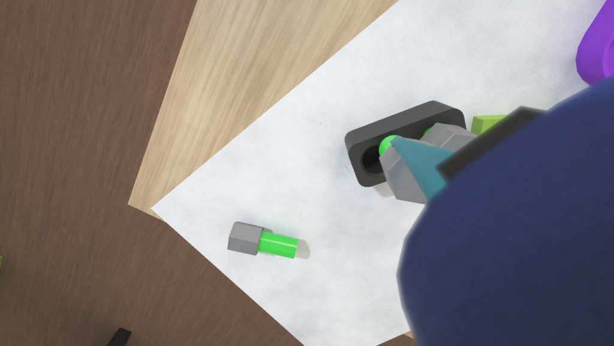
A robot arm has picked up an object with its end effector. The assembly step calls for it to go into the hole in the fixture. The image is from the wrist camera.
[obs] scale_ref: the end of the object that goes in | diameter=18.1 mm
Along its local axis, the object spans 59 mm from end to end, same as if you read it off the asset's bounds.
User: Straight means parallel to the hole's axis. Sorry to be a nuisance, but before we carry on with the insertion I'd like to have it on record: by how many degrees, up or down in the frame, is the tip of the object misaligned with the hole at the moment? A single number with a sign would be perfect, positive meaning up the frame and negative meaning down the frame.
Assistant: -7.1°
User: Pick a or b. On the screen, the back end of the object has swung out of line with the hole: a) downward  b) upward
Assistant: b
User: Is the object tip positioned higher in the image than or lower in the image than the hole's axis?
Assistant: higher
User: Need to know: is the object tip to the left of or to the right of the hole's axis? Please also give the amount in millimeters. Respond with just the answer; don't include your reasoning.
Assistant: right, 6.4 mm
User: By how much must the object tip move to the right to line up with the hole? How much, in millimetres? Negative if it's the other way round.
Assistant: -6.4
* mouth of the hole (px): [377, 161]
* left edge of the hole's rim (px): [362, 160]
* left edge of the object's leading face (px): [379, 149]
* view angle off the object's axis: 15.3°
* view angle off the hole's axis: 23.5°
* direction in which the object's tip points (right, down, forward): [0.12, -0.27, 0.96]
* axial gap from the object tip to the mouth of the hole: 12.1 mm
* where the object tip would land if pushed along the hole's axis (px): [389, 143]
